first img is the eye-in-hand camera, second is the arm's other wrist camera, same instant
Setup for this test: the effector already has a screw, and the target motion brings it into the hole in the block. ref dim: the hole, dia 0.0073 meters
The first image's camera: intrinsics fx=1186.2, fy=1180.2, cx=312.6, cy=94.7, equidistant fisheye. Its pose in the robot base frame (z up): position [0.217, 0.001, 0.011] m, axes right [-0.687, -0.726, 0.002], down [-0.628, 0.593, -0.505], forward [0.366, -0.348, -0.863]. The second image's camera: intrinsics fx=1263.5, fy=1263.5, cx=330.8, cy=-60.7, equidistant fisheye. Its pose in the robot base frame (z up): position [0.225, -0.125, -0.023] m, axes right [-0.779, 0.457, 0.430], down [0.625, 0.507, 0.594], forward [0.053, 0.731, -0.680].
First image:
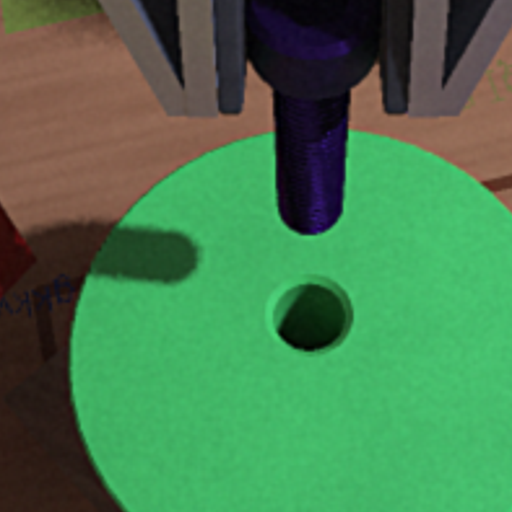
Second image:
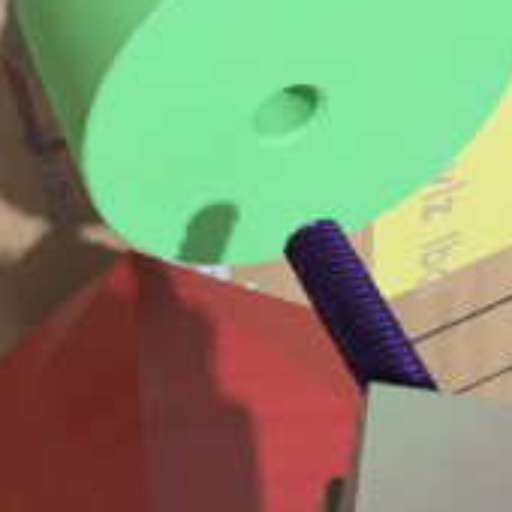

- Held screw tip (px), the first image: [309, 206]
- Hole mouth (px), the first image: [309, 314]
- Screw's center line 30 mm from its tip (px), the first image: [312, 16]
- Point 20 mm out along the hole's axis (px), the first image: [308, 234]
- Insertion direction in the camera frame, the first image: [0.00, 0.50, 0.86]
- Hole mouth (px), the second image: [289, 116]
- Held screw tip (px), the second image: [311, 238]
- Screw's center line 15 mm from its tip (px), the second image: [385, 366]
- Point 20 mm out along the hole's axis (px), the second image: [379, 266]
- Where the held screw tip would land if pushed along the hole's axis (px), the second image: [245, 123]
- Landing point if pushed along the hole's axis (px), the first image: [310, 270]

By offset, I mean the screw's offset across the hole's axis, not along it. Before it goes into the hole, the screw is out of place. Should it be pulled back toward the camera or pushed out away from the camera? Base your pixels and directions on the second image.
Pushed out

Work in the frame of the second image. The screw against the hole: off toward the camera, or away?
toward the camera

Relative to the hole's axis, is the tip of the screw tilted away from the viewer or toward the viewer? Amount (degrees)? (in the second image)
Away, 0.5°

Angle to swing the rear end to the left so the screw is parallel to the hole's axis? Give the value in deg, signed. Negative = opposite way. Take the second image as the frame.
0.0
